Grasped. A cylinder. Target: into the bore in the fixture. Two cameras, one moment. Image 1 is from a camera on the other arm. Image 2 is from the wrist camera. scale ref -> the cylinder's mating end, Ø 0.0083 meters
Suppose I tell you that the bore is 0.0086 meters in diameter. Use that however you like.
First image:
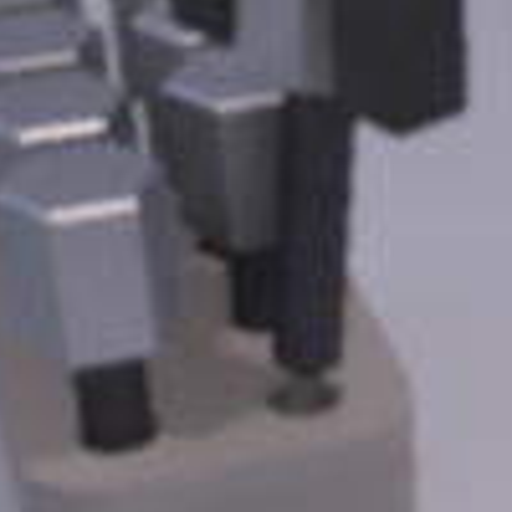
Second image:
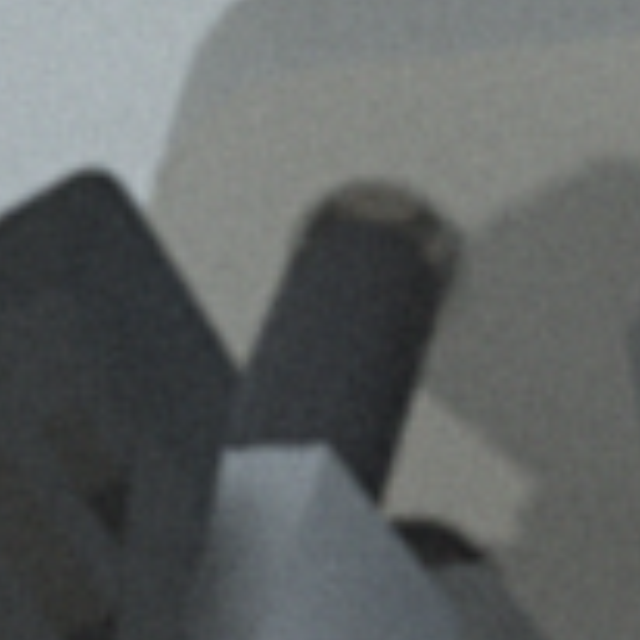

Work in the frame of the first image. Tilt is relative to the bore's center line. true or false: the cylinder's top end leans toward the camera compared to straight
false
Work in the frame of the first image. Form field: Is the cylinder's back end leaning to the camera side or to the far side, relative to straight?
The back end leans 5° to the far side.
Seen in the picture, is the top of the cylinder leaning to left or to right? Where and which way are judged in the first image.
right
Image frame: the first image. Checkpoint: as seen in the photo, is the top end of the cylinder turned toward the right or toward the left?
right
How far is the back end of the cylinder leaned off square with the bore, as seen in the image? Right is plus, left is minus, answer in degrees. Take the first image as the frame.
7°
